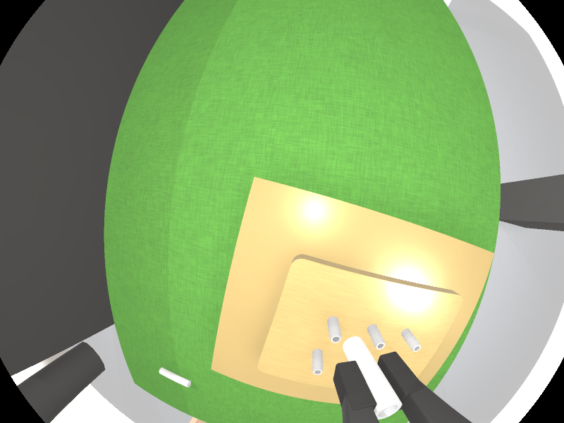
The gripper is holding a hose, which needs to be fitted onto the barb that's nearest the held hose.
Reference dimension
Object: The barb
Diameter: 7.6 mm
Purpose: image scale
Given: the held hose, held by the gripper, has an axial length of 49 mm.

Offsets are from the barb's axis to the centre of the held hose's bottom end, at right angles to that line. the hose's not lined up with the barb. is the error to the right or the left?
to the right

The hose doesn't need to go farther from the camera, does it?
No, it doesn't.

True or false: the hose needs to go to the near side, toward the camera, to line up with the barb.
True

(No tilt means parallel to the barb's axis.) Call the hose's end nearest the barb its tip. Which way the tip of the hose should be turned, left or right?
It should be turned to the right.

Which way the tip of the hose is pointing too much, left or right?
It points too much to the left.

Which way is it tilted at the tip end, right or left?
left
